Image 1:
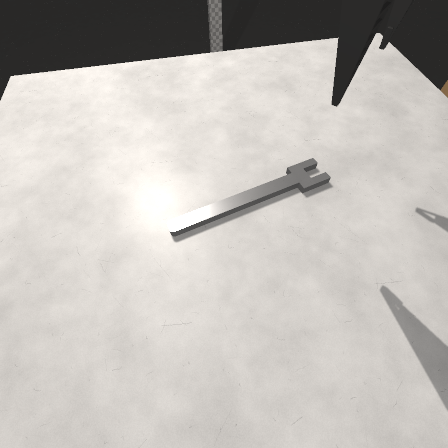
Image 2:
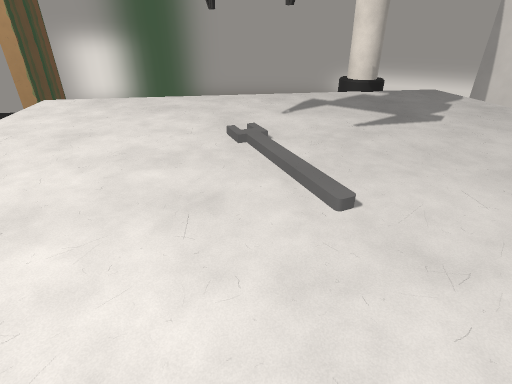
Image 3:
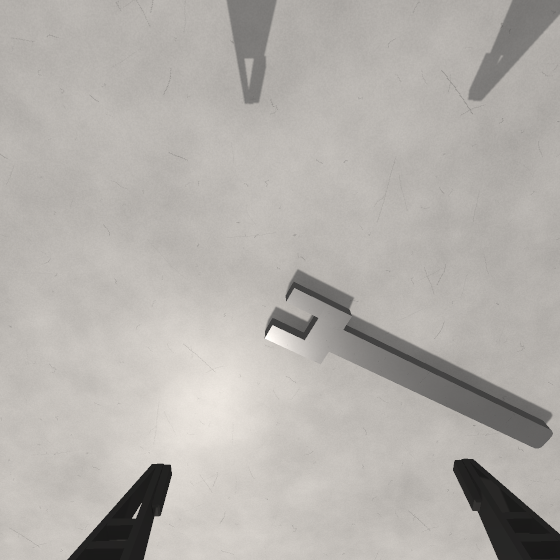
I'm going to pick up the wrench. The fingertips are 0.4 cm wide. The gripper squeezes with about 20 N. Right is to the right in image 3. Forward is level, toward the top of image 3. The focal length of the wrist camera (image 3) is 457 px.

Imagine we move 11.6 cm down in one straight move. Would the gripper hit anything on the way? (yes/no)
no

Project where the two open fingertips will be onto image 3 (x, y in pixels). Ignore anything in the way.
(216, 310) and (376, 308)

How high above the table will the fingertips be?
0.8 cm
